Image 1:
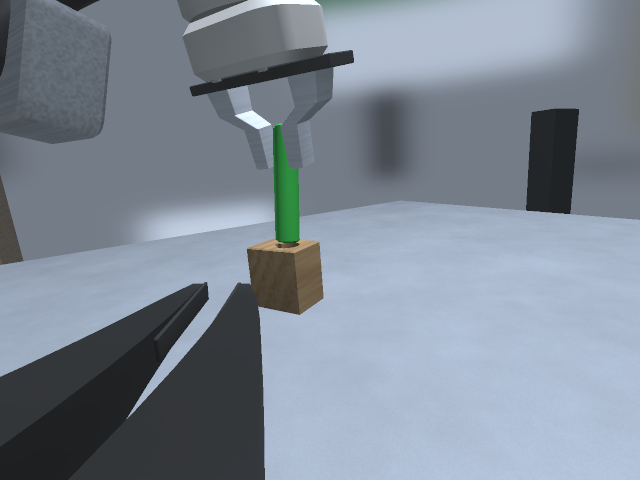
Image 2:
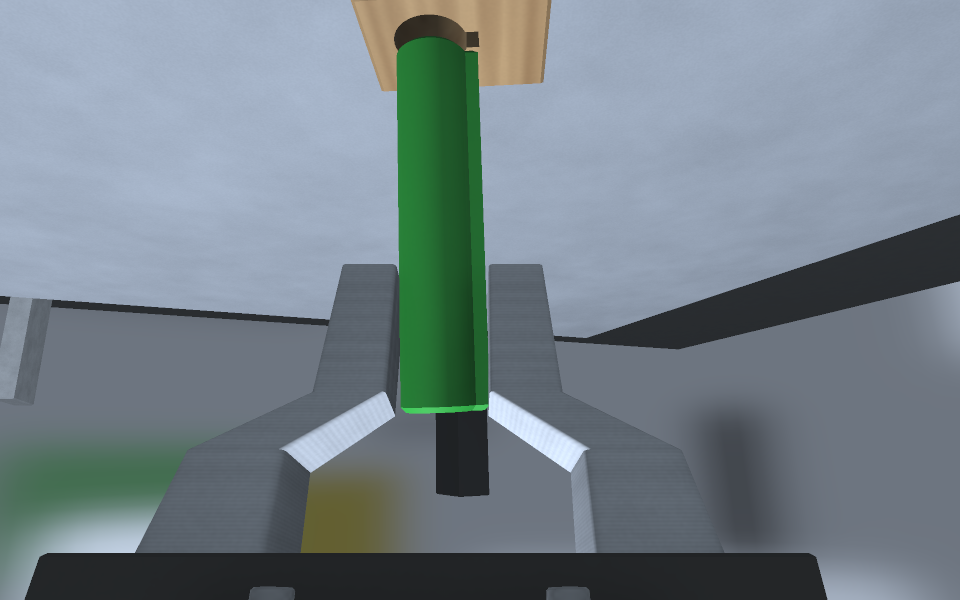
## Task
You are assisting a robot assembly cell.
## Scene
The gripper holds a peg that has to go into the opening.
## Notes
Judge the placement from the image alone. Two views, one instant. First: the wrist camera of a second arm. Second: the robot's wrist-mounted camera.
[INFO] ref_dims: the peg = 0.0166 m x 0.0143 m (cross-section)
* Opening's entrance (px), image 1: (287, 245)
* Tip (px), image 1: (288, 241)
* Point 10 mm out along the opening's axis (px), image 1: (286, 229)
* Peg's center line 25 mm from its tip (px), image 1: (287, 202)
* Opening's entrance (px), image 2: (431, 41)
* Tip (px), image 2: (431, 54)
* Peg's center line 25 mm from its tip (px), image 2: (434, 170)
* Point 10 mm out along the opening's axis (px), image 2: (431, 84)
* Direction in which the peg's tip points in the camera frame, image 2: [-0.03, -0.99, 0.15]
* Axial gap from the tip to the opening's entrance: 2.1 mm
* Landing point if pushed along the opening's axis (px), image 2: (431, 45)
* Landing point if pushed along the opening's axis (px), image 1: (288, 244)
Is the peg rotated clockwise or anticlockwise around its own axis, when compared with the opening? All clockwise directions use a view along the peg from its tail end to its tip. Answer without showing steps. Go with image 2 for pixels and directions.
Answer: Clockwise
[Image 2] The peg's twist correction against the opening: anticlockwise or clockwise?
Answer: The twist correction is anticlockwise.
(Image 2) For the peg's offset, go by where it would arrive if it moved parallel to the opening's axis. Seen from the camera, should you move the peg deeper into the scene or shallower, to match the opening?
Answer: Shallower
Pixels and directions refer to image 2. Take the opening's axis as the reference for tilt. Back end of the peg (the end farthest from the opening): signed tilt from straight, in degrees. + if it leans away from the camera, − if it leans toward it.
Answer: 7°
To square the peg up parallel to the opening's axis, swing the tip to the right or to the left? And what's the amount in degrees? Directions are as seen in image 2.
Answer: Right, 1°
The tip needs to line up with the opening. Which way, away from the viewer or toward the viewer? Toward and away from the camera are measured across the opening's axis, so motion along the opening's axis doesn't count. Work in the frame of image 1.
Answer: Toward
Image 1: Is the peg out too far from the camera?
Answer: Yes
